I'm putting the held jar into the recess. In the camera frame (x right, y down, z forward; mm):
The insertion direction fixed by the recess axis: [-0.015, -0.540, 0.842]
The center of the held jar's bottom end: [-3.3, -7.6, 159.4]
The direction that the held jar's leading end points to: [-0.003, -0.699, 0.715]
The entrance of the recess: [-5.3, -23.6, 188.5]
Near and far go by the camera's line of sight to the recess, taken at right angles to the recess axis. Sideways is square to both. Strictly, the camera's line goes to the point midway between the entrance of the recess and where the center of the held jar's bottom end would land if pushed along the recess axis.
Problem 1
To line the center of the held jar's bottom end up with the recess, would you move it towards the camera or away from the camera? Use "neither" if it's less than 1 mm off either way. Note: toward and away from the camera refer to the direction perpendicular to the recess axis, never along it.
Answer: Away

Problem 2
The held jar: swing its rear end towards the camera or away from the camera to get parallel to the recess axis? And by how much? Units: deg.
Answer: Towards, 12 deg

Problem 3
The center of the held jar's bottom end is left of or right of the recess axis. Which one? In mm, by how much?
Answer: Right, 1.5 mm
